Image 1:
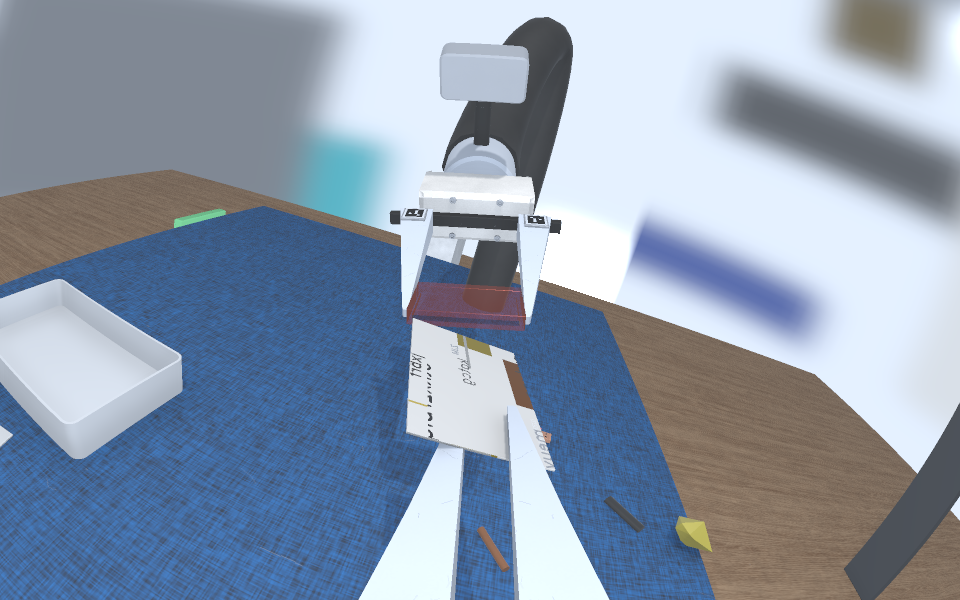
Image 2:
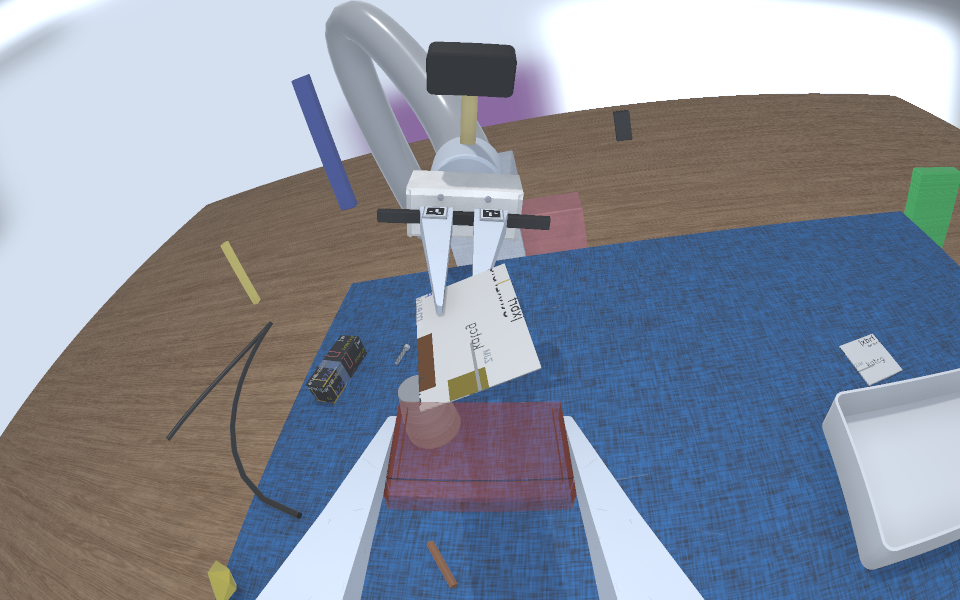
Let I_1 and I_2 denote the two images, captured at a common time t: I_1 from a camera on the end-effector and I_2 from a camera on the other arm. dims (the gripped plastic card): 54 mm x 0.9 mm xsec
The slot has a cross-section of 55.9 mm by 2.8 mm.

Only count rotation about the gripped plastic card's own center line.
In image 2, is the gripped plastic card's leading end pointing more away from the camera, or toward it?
toward

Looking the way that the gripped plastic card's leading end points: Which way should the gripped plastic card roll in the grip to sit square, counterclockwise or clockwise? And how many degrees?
counterclockwise, 24°

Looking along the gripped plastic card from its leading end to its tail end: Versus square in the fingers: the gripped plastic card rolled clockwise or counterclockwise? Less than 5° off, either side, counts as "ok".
counterclockwise
